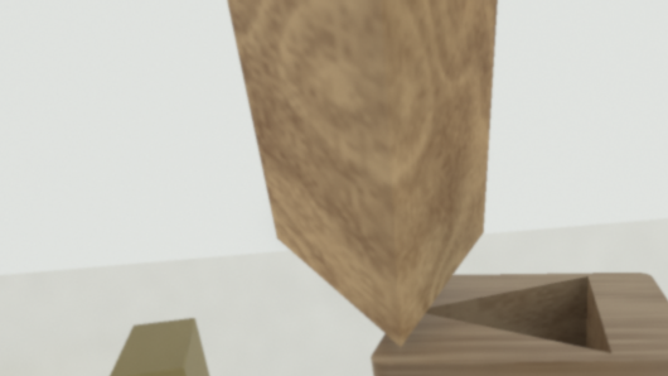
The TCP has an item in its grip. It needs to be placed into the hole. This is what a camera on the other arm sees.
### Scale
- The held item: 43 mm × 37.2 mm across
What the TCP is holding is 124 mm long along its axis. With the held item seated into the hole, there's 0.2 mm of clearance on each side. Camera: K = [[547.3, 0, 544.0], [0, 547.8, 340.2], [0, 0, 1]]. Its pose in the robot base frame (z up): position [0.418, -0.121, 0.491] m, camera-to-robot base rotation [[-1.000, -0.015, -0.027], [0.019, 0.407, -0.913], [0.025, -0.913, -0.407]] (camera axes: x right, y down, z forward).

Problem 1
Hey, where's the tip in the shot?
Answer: (390, 269)
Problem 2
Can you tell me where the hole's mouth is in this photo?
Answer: (536, 308)
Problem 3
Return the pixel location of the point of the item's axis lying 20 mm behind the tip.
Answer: (384, 174)
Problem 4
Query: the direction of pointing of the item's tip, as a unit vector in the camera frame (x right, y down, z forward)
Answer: [-0.12, 0.76, 0.63]
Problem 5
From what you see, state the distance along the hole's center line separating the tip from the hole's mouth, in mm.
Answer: 8
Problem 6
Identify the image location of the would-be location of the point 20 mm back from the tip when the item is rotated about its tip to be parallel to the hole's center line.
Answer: (376, 165)
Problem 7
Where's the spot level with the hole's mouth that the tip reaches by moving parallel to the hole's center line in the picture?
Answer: (394, 307)
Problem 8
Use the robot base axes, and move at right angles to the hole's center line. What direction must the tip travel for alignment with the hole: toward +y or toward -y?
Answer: +y
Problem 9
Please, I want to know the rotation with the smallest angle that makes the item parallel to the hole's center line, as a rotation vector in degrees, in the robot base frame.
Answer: [16, 7, -1]
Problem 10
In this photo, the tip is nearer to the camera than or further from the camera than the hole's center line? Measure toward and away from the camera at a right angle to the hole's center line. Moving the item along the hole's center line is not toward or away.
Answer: further
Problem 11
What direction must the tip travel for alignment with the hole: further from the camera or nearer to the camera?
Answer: nearer
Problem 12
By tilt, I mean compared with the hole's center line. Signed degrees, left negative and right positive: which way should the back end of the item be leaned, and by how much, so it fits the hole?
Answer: -5°
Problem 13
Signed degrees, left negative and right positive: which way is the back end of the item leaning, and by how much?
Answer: +5°
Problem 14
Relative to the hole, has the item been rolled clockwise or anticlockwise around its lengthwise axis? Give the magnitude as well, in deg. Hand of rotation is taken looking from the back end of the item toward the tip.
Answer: 14° clockwise
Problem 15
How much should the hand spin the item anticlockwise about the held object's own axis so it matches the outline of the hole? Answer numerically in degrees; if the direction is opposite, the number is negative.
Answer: 14
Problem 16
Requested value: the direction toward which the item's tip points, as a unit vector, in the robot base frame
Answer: [0.10, -0.27, -0.96]
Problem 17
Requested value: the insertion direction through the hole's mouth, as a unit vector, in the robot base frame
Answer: [-0.03, 0.00, -1.00]
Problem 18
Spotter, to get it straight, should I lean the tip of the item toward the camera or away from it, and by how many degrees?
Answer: Toward the camera, 17°
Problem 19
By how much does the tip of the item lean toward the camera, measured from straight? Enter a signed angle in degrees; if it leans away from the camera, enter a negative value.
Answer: -17°
